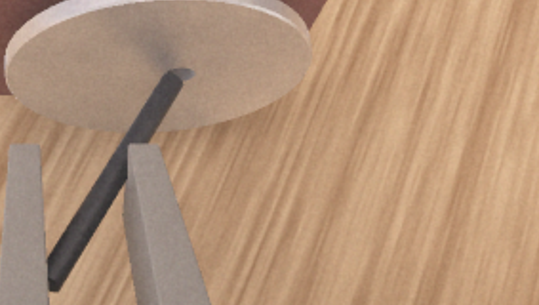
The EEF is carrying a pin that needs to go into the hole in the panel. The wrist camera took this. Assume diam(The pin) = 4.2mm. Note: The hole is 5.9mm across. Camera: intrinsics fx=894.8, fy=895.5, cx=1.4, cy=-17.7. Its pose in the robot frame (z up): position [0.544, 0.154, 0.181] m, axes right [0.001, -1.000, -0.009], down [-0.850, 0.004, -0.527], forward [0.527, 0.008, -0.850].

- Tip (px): (172, 81)
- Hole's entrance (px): (179, 74)
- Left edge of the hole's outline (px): (163, 76)
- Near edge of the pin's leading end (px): (173, 73)
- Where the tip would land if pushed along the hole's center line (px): (171, 74)
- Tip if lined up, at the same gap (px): (180, 81)
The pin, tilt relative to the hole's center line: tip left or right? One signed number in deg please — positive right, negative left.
28
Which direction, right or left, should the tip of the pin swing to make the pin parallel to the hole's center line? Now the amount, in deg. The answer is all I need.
Left, 28 deg
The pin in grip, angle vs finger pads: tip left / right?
Right
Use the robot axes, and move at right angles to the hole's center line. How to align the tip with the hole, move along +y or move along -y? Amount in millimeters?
-y, 1.4 mm
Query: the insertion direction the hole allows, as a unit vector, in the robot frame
[1.00, 0.00, 0.00]
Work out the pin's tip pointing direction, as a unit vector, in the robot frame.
[0.83, -0.52, -0.21]
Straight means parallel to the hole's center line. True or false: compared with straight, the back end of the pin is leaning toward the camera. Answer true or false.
true
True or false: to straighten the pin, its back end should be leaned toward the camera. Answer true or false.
false
